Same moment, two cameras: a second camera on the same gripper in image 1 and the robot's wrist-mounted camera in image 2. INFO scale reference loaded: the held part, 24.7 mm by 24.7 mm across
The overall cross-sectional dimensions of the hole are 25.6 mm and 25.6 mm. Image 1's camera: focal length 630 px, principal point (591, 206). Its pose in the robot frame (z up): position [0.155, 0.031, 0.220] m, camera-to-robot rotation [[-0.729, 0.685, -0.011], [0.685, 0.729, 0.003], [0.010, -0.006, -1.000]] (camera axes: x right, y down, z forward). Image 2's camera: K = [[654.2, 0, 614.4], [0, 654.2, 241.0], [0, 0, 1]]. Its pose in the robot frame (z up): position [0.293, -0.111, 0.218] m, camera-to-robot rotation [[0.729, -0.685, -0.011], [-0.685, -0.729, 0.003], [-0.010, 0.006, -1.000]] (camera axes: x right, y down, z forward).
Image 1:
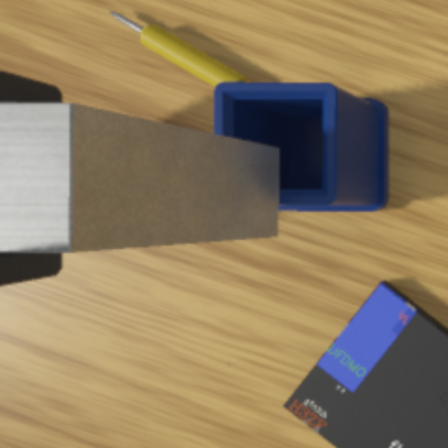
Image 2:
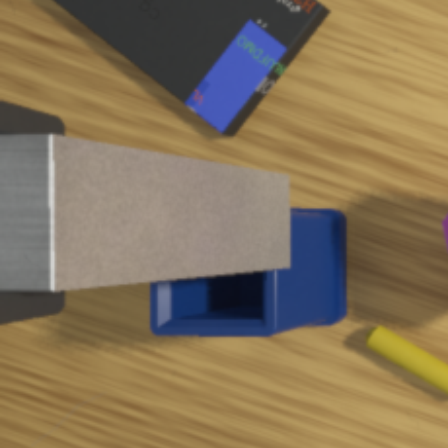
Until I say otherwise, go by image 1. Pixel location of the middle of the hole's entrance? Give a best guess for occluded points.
(274, 143)
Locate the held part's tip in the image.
(234, 192)
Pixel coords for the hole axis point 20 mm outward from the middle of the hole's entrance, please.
(235, 134)
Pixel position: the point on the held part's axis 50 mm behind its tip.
(97, 184)
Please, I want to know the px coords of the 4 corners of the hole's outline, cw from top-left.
(229, 97), (320, 98), (319, 188), (228, 188)
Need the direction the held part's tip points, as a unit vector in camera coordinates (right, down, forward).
[-0.02, 0.01, 1.00]
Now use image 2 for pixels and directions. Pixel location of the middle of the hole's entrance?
(212, 273)
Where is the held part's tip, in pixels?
(244, 221)
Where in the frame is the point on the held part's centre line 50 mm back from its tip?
(91, 216)
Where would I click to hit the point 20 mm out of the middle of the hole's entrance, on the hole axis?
(160, 277)
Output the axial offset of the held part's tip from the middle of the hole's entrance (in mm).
2.0 mm
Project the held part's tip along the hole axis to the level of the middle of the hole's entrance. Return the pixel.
(248, 221)
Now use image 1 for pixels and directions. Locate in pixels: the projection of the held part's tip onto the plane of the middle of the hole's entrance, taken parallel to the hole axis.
(238, 192)
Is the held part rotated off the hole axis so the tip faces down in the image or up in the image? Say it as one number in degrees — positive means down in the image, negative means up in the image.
0
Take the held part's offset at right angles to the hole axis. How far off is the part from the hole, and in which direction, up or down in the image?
15.1 mm down
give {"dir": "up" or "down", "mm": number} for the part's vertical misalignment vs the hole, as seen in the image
{"dir": "down", "mm": 15.1}
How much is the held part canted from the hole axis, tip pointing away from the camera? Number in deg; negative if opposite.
1
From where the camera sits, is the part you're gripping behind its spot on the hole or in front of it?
Behind
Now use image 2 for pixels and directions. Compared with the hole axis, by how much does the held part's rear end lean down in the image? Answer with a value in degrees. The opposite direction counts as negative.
0
